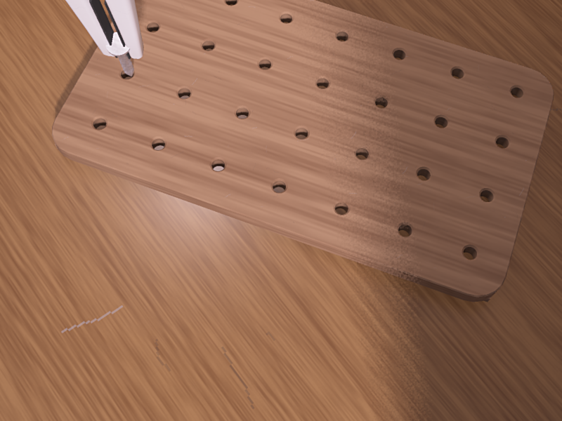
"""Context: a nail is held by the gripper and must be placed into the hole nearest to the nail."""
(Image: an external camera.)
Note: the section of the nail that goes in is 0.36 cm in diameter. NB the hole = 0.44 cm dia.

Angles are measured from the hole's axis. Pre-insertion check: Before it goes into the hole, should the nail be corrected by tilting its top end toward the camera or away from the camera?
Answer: Its top end should be tilted 11° away from the camera.
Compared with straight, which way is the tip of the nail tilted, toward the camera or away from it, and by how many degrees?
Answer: Away from the camera, 11°
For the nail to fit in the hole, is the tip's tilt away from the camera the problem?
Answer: Yes
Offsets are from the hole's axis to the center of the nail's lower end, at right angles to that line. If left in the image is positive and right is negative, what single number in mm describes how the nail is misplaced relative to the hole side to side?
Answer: -1.3 mm
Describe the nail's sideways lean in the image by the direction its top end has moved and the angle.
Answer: Left, 3°
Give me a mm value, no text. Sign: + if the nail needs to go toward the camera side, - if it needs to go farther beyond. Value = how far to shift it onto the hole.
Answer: -2.4
